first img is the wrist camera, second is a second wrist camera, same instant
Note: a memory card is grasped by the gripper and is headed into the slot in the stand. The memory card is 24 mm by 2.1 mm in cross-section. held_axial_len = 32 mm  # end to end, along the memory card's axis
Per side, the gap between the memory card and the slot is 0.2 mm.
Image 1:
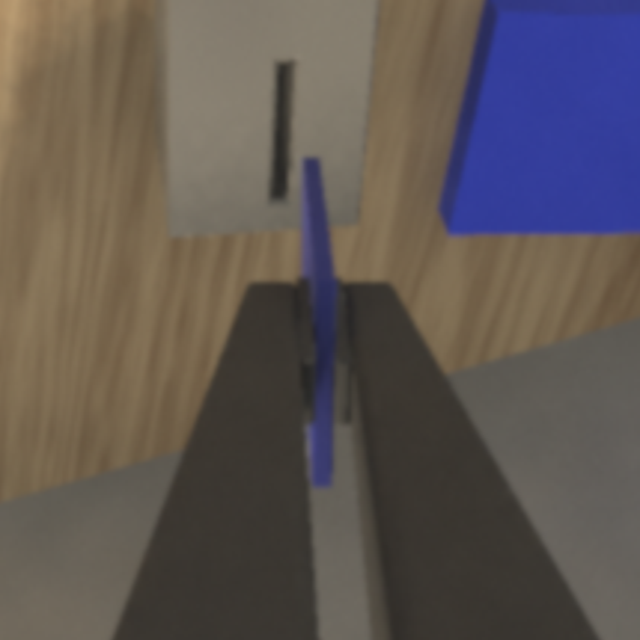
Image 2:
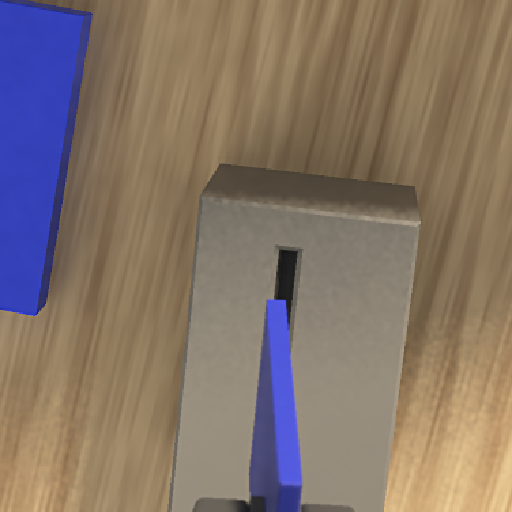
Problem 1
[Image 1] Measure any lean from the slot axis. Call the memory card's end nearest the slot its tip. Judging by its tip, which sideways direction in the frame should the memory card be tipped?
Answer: Left

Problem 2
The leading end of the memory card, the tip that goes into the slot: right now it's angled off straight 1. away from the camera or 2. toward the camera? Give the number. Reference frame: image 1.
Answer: 1

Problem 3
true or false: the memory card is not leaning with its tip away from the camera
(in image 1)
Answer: false

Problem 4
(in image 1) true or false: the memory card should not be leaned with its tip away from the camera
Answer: true

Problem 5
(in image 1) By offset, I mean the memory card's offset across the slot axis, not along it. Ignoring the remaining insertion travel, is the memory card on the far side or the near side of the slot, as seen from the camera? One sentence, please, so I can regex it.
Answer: It is on the far side.
